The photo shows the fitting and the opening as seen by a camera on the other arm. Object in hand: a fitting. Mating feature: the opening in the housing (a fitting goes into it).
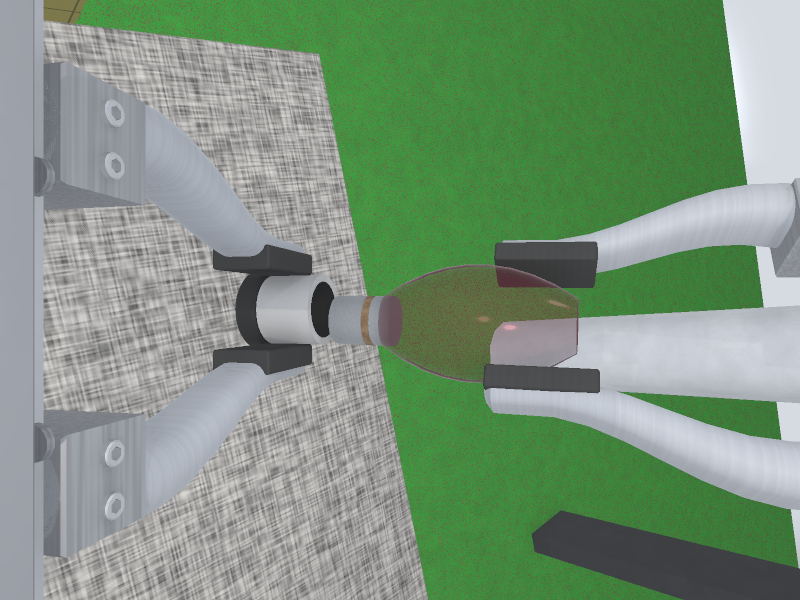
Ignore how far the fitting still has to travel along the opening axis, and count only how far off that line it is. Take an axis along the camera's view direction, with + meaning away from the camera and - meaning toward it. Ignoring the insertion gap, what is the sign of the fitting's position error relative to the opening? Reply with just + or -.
+

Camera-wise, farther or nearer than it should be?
Farther

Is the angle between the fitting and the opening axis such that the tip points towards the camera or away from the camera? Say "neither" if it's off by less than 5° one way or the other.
neither

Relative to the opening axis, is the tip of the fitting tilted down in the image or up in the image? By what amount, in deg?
up, 1°

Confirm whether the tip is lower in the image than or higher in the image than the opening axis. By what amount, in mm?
lower, 3.1 mm
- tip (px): (337, 319)
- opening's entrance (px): (323, 309)
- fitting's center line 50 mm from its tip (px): (497, 323)
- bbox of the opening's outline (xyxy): [311, 281, 335, 337]
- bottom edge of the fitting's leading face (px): (337, 342)
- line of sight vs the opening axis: 64°
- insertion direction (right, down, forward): [-0.96, 0.00, 0.29]
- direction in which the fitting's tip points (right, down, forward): [-0.97, -0.02, 0.26]
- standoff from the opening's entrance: 2.8 mm
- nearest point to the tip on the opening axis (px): (332, 309)
